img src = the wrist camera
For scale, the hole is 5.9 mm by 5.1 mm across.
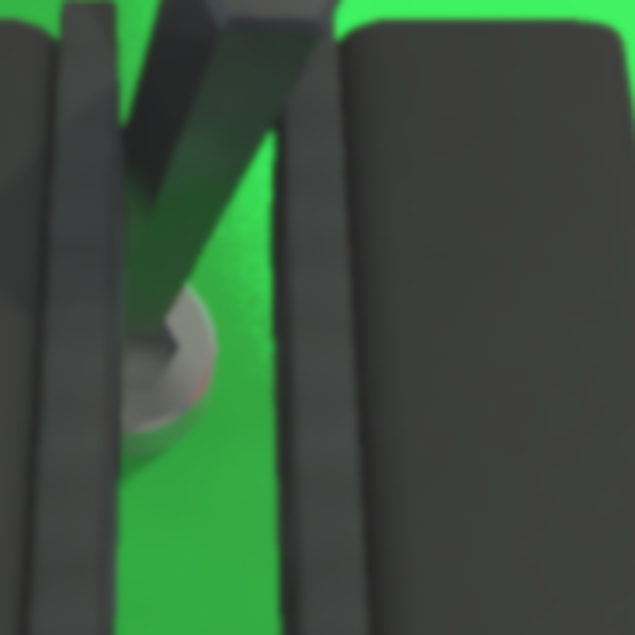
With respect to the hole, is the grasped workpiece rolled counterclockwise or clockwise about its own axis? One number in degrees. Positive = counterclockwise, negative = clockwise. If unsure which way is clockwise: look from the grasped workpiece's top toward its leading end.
+1
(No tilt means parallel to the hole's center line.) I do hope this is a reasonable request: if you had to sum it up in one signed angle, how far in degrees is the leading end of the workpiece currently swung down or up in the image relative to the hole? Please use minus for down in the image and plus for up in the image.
+5°
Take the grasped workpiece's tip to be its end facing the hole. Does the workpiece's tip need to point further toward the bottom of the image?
Yes
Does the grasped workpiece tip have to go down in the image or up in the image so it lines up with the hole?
down
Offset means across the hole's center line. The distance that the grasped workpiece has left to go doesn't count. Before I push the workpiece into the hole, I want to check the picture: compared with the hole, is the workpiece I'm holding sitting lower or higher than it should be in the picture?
higher
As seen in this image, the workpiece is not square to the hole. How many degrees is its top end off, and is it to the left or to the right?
5 degrees, to the right
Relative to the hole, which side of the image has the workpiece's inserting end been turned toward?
Left
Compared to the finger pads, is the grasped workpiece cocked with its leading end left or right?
left
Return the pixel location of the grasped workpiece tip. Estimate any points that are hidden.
[131, 290]
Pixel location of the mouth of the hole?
[128, 345]
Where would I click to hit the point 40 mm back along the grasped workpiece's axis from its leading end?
[210, 98]
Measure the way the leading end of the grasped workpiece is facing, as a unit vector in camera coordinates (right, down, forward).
[-0.10, 0.19, 0.98]
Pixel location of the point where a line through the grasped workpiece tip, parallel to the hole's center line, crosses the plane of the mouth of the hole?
[133, 334]
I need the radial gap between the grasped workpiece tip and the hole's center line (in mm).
0.7 mm
